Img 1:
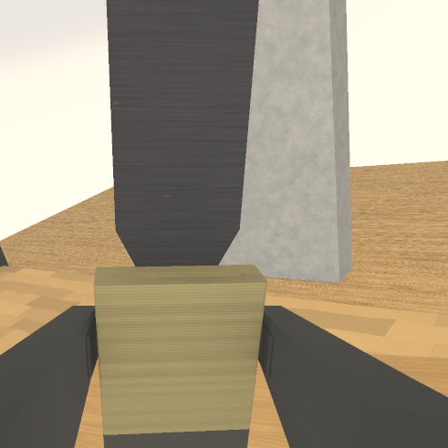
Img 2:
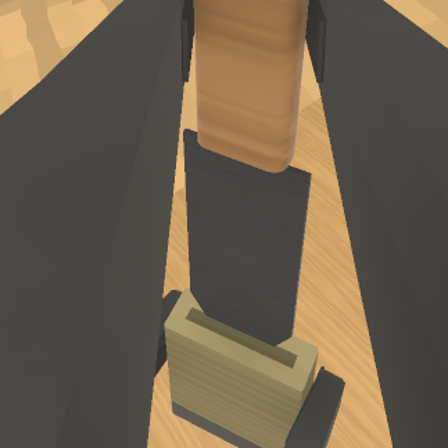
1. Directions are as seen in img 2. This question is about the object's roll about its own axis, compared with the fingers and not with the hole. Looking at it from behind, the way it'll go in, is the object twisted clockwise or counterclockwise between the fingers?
clockwise
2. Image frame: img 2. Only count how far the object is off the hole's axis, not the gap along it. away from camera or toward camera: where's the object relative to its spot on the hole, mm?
away from camera, 0.7 mm
